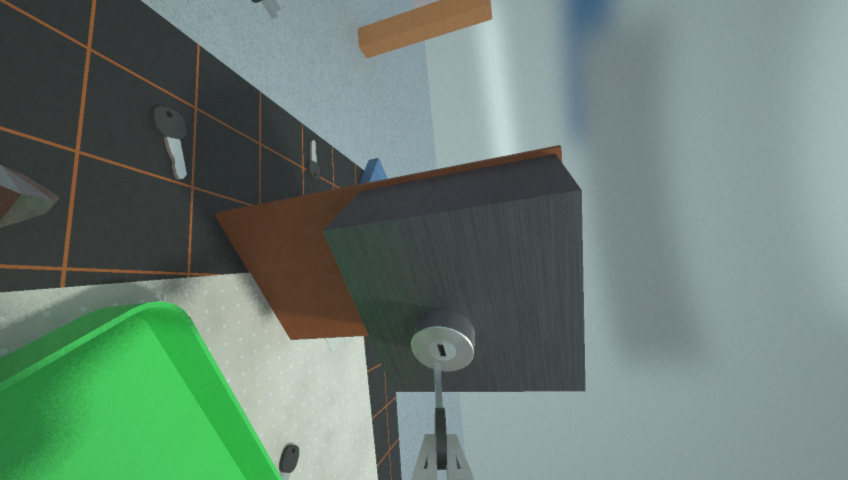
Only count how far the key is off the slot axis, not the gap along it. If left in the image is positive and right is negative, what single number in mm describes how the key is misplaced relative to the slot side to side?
+1.1 mm

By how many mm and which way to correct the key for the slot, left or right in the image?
1.1 mm right

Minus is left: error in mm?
-1.1 mm

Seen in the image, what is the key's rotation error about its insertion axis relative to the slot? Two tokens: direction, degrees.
clockwise 13.9

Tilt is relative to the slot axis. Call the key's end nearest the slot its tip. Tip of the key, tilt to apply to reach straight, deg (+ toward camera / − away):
4.0°

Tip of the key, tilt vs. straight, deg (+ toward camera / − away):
-4.0°

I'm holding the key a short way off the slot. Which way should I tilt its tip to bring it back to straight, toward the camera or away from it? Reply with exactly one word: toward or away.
toward

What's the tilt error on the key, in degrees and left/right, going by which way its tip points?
9.5° left

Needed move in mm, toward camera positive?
2.7 mm

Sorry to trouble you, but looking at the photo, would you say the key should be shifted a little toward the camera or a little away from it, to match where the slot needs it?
toward

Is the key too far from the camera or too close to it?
Too far from the camera, by 2.7 mm.
